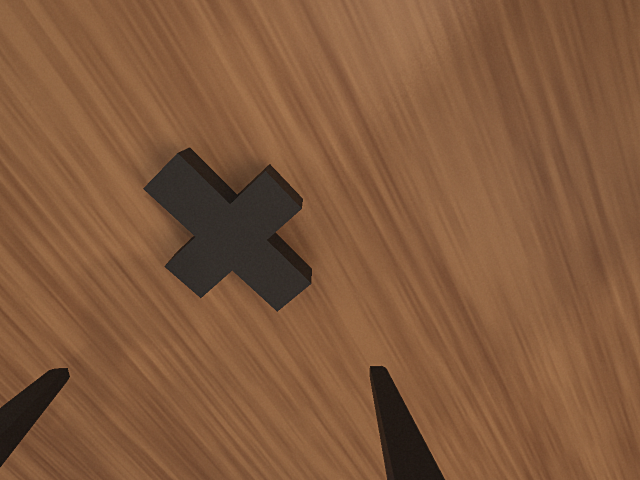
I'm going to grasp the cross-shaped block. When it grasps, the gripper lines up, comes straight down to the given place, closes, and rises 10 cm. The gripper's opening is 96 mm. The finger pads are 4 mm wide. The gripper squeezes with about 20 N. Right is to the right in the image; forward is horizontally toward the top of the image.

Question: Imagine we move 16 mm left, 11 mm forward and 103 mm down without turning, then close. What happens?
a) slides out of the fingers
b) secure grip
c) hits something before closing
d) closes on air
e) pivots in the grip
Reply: b

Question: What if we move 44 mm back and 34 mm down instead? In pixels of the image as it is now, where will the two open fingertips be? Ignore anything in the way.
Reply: (136, 402) and (355, 401)

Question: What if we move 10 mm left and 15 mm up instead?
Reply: (0, 408) and (339, 405)

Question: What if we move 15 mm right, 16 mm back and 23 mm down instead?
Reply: (152, 365) and (399, 363)

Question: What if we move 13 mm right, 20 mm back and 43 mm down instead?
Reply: (166, 343) and (385, 341)

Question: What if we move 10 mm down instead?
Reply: (85, 353) and (365, 351)

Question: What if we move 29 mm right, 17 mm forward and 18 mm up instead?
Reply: (125, 363) and (490, 360)

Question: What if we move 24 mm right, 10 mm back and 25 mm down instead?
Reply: (174, 349) and (422, 347)
